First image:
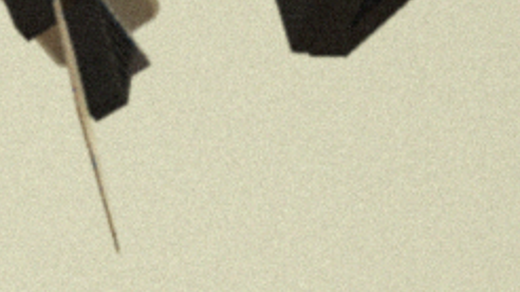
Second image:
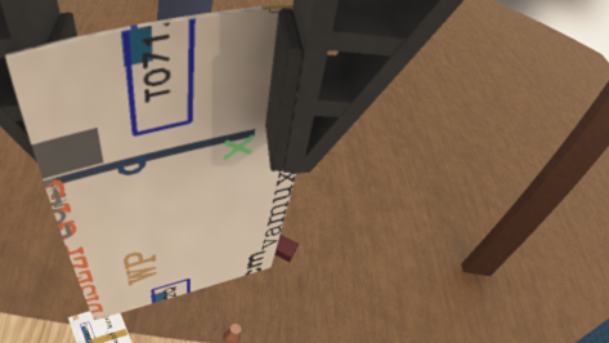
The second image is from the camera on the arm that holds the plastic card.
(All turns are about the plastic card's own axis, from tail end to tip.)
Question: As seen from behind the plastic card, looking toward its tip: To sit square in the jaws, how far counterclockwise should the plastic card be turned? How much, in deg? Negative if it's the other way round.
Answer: -20
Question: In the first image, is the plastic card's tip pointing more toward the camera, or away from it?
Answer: toward
